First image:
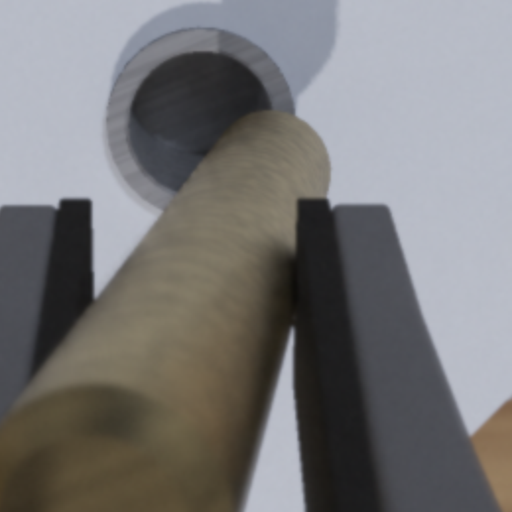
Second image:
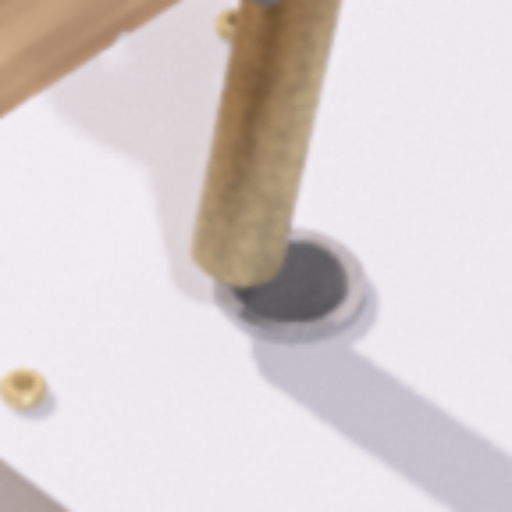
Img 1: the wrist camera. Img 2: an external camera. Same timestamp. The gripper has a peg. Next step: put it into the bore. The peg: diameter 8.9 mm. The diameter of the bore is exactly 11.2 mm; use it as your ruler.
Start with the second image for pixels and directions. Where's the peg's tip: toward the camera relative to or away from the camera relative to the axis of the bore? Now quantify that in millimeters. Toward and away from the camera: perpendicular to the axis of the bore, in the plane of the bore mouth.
toward, 2 mm
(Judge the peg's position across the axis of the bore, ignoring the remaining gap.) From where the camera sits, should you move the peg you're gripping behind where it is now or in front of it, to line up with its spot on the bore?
Behind
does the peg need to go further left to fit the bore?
no
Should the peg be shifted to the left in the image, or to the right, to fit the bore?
It should be shifted to the right.
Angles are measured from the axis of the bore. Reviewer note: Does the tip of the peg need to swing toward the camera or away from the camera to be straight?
The tip needs to swing 6° away from the camera.
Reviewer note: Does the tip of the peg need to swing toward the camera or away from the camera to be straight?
The tip needs to swing 6° away from the camera.
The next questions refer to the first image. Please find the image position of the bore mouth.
(201, 124)
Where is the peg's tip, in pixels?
(272, 167)
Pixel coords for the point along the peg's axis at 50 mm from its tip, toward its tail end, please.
(174, 367)
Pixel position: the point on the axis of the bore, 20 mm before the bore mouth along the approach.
(210, 178)
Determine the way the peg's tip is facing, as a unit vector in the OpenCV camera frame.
[0.12, 0.00, 0.99]
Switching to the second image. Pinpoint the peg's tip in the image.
(234, 265)
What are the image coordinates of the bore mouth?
(290, 279)
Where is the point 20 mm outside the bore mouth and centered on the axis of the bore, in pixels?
(302, 119)
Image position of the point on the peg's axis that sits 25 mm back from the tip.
(281, 45)
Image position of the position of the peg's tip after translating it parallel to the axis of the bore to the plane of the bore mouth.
(232, 292)
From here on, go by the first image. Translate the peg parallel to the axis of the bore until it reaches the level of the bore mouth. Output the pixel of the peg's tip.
(269, 158)
